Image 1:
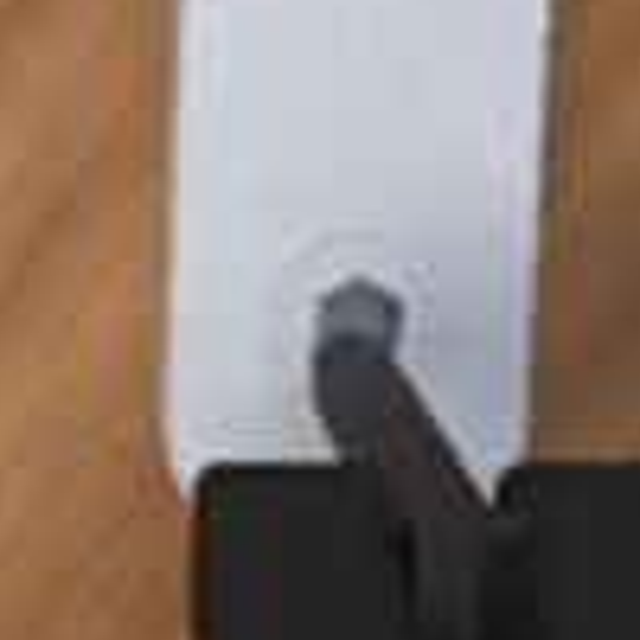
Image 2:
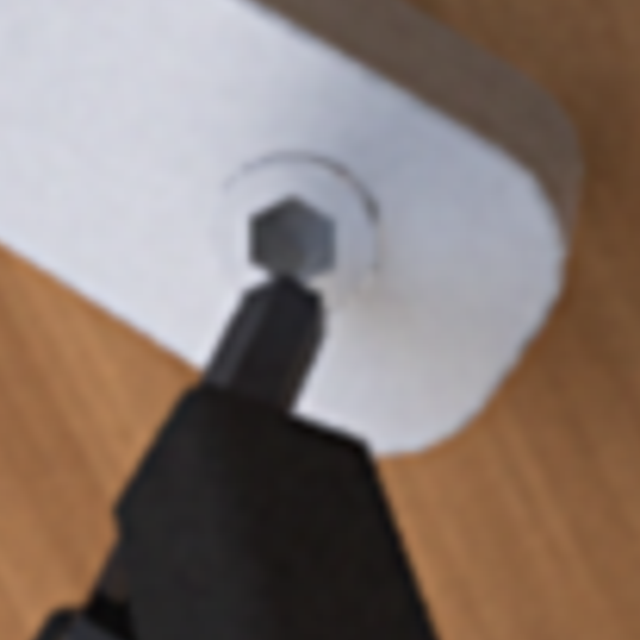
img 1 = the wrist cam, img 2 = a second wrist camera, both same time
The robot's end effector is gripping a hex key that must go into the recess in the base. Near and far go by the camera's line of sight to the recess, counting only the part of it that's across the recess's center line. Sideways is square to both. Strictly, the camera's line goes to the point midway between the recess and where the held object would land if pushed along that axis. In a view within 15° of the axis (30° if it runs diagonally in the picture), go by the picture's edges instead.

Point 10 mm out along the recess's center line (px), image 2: [268, 288]
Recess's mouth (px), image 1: [358, 324]
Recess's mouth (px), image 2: [292, 242]
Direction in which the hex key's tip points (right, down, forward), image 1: [0.01, -0.13, 0.99]
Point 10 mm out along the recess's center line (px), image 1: [375, 349]
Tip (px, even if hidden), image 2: [285, 312]
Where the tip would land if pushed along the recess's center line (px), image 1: [335, 350]
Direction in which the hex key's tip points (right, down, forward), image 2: [0.36, -0.34, 0.87]
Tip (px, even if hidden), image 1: [349, 371]
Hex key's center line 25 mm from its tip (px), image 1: [394, 454]
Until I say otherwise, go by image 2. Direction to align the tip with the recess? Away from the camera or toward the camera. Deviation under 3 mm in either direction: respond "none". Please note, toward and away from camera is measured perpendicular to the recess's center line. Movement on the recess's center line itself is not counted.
none
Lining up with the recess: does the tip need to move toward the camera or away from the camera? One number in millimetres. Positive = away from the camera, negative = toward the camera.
-1.9
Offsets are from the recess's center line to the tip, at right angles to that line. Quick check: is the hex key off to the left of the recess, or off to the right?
It's off to the right.
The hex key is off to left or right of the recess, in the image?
Right
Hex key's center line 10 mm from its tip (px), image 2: [260, 365]
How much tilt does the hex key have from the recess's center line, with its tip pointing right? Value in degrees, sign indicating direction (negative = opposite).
-1
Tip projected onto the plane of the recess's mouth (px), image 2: [304, 273]
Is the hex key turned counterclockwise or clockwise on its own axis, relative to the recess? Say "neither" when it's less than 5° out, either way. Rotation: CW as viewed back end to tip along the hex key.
neither
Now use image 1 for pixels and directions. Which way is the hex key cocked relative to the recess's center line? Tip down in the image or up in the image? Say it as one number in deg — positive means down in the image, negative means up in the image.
-1
